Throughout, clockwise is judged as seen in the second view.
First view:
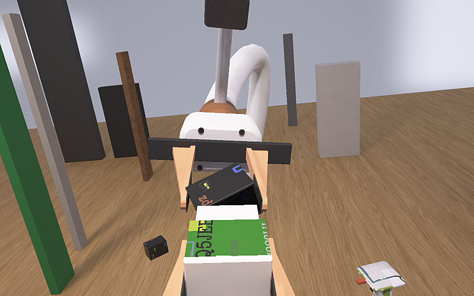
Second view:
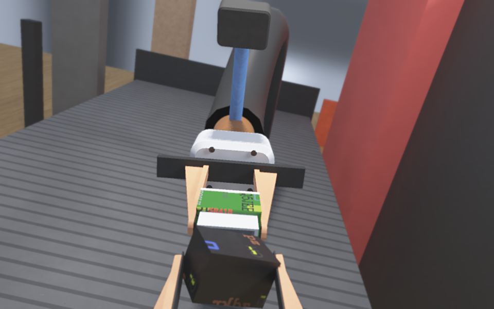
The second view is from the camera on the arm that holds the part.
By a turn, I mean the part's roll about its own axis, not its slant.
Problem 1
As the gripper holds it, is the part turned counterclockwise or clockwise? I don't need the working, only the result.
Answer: Clockwise

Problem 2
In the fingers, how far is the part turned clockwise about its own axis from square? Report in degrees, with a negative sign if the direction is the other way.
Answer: 21.1
